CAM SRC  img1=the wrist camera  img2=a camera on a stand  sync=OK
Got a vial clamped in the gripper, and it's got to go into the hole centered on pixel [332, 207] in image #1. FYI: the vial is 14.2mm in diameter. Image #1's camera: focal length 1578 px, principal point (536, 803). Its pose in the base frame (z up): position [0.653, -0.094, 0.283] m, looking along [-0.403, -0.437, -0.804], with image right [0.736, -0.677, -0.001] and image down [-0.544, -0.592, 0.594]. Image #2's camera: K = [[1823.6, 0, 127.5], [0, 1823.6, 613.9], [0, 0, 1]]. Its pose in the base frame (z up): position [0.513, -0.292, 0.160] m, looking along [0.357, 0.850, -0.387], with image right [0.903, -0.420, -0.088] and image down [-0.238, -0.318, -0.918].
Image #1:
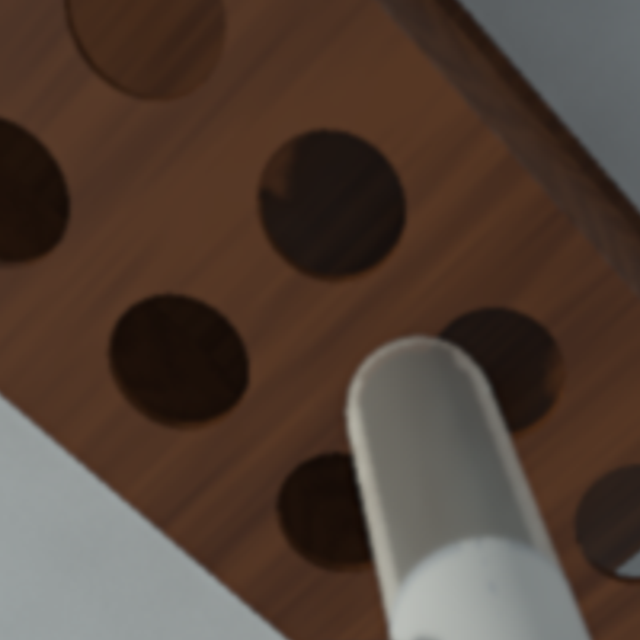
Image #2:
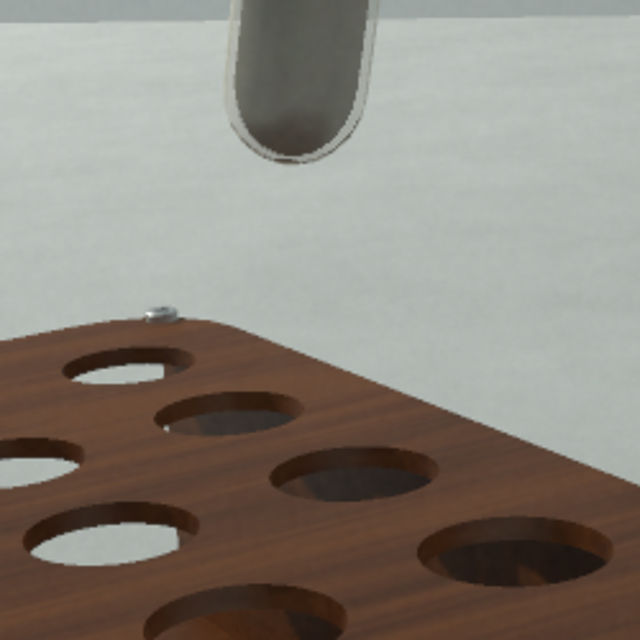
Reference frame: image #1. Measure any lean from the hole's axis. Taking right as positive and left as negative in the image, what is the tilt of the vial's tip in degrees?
-10.0°
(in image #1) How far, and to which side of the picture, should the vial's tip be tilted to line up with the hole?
10.0° to the right
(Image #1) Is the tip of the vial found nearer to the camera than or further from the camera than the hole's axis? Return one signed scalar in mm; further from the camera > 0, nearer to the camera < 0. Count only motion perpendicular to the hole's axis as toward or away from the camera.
5.7
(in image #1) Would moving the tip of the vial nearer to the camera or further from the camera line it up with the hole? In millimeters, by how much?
nearer, 5.7 mm
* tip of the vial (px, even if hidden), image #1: (412, 385)
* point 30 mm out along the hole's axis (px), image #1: (299, 297)
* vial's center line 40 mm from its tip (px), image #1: (469, 576)
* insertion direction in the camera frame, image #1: [0.00, -0.59, 0.80]
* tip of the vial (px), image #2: (286, 161)
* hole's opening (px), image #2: (228, 412)
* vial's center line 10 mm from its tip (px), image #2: (298, 58)
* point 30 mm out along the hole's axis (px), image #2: (209, 140)
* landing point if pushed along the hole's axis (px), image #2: (301, 439)
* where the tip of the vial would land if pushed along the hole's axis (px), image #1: (428, 290)
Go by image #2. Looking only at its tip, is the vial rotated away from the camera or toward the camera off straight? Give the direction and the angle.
Away from the camera, 3.3°
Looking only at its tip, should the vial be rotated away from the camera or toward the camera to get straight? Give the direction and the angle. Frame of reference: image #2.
Toward the camera, 3.3°
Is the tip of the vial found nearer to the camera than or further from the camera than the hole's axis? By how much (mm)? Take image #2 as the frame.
nearer, 11.6 mm
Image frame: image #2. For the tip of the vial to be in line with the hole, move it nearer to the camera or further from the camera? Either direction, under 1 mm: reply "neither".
further
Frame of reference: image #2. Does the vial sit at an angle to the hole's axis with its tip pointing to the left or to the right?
left
